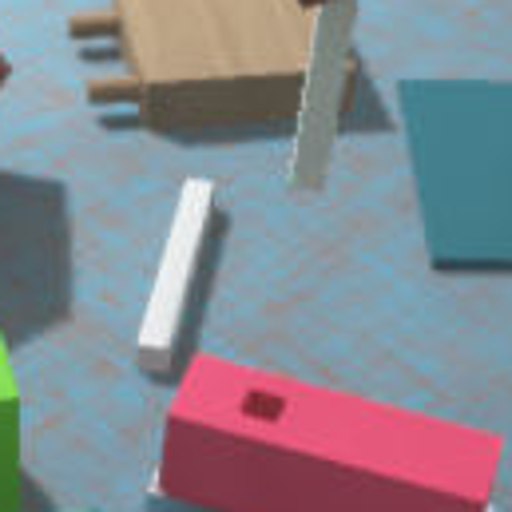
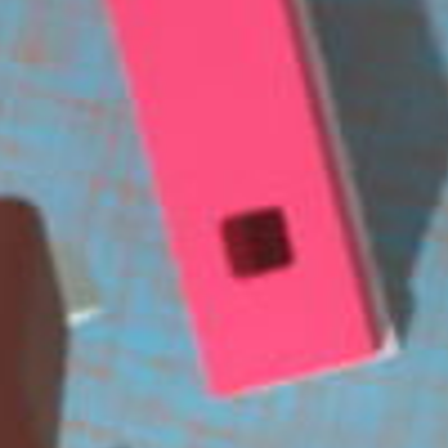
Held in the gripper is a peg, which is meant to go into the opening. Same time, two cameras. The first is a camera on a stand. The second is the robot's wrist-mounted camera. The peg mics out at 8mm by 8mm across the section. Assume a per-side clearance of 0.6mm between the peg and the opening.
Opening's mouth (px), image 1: [264, 405]
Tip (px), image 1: [308, 179]
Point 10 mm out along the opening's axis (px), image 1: [269, 371]
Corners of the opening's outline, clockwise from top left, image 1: [250, 388], [288, 398], [278, 423], [239, 412]
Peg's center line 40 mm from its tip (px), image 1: [334, 26]
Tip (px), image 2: [58, 289]
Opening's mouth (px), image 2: [257, 240]
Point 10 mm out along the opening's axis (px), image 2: [246, 241]
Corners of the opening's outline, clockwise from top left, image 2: [216, 217], [280, 200], [297, 264], [233, 280]
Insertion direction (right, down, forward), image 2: [0.04, -0.04, 1.00]
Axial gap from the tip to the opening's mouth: 54.3 mm
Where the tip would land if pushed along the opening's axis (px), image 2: [164, 271]
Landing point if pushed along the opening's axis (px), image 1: [275, 369]
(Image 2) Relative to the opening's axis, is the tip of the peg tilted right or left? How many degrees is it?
Unclear from this view: somewhere between 8 degrees left and 26 degrees right. A closer look or another angle would help.
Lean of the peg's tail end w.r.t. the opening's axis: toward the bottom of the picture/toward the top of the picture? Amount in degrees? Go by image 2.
Can't tell exactly from this view: probably between 21 degrees up and 14 degrees down. A closer look or another angle would help.
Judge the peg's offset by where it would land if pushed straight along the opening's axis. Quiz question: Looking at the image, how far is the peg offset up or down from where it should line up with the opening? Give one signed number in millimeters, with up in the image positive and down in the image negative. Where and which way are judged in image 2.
-4.3 mm
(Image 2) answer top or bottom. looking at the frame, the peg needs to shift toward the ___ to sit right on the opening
top
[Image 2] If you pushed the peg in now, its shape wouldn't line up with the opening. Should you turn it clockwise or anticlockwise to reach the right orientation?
Turn it clockwise.
